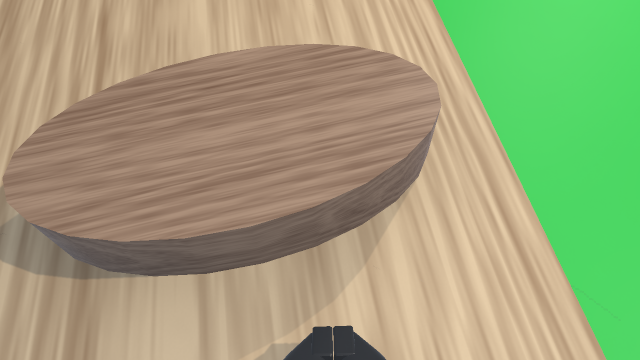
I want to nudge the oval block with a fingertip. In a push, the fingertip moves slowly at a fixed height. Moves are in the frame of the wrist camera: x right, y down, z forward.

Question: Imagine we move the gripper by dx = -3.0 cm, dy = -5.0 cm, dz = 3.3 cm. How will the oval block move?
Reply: It slides along with almost no turn.
